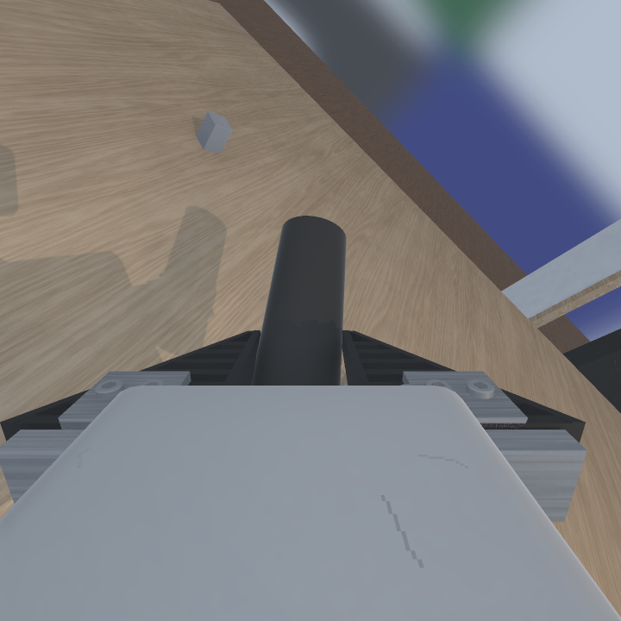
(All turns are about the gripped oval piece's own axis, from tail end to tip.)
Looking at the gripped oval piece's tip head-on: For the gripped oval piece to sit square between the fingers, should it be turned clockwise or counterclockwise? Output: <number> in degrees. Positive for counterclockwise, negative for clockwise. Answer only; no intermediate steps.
-13

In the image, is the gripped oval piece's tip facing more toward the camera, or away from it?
away
